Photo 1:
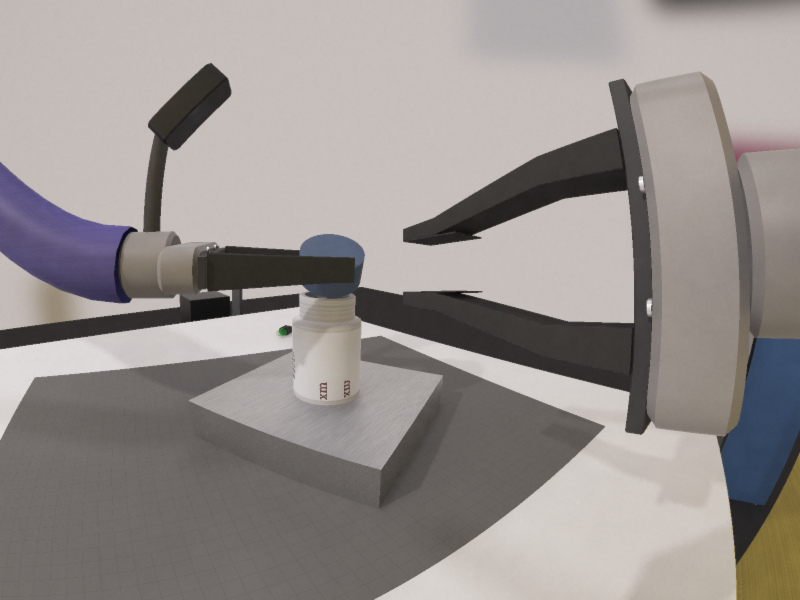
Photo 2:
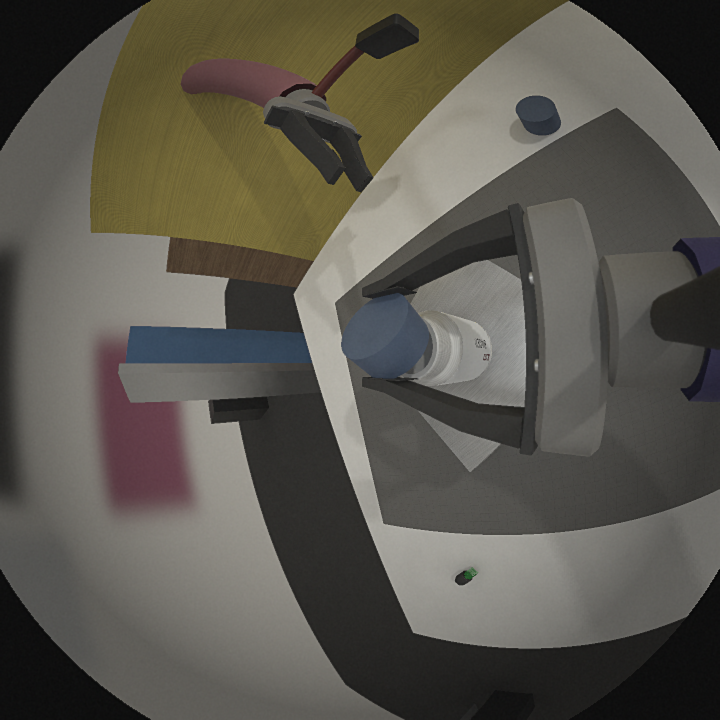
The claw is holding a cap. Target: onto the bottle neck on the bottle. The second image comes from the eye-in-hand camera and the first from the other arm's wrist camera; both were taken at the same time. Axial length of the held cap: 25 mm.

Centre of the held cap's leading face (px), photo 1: [329, 276]
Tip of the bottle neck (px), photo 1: [327, 294]
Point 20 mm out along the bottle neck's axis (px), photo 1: [328, 269]
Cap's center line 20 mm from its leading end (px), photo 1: [331, 256]
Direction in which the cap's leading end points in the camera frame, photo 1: [-0.20, 0.74, 0.64]
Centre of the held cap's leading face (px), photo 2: [395, 346]
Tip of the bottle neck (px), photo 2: [410, 347]
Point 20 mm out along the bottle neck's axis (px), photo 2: [390, 345]
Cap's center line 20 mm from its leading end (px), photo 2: [377, 328]
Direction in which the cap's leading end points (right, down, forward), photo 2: [0.63, 0.52, 0.58]
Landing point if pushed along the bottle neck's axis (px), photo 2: [408, 347]
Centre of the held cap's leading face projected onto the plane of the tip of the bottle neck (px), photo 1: [329, 294]

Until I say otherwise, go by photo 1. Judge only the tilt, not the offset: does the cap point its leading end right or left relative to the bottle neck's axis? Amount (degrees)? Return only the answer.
Left, 3 degrees

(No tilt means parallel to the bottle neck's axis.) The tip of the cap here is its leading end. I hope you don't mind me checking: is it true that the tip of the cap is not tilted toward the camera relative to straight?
Yes

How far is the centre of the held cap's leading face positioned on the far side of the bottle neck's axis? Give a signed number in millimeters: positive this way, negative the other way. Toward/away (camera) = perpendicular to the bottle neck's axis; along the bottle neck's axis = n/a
0
